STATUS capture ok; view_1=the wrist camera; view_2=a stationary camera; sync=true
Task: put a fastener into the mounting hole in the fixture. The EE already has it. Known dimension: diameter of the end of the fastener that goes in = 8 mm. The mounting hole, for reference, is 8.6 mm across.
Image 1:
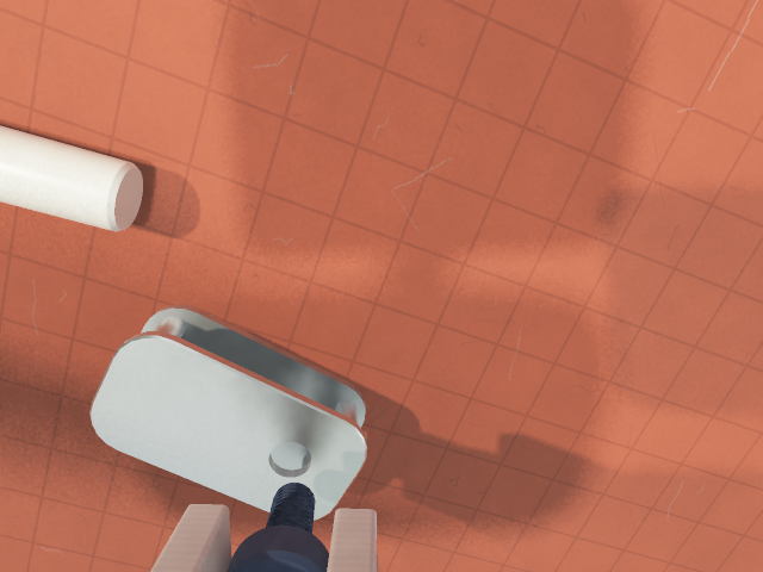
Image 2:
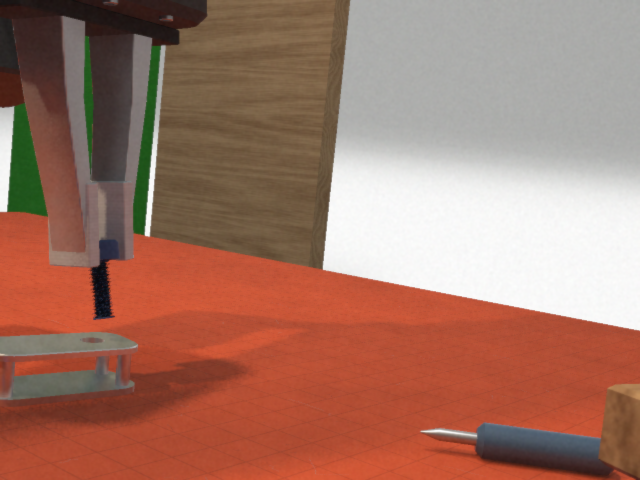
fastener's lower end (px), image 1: (294, 501)
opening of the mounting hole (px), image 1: (290, 459)
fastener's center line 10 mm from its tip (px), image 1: (288, 531)
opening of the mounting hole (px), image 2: (92, 340)
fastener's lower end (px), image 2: (104, 318)
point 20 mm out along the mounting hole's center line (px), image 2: (96, 285)
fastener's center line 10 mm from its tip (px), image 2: (101, 290)
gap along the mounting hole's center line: 8.2 mm
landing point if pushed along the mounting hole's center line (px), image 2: (102, 340)
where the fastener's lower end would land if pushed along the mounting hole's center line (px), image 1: (298, 472)

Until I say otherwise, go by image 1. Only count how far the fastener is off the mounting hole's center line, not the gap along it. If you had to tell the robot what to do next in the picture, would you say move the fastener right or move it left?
I'd say move it left.

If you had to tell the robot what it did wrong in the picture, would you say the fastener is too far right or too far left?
I'd say it's too far right.

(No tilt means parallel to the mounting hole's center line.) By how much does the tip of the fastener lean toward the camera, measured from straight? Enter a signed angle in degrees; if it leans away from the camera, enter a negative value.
-13°

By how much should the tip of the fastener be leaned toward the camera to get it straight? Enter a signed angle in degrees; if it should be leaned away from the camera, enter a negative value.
13°

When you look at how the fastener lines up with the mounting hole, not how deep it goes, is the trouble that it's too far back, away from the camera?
Yes

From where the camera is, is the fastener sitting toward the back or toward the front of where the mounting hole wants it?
back

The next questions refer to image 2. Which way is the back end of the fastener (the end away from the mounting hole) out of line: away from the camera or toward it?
Away from the camera

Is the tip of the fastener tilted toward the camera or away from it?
toward
